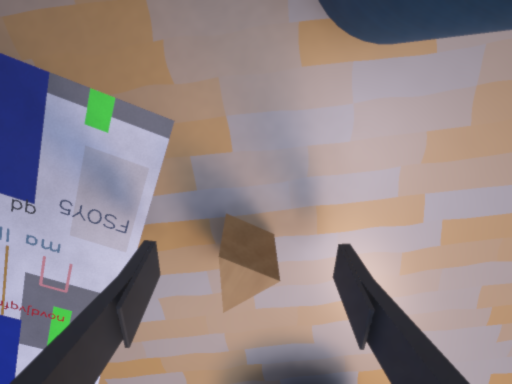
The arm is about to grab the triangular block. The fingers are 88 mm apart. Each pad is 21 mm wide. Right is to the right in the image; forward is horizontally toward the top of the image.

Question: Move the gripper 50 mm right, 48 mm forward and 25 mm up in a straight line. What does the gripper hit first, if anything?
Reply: Nothing
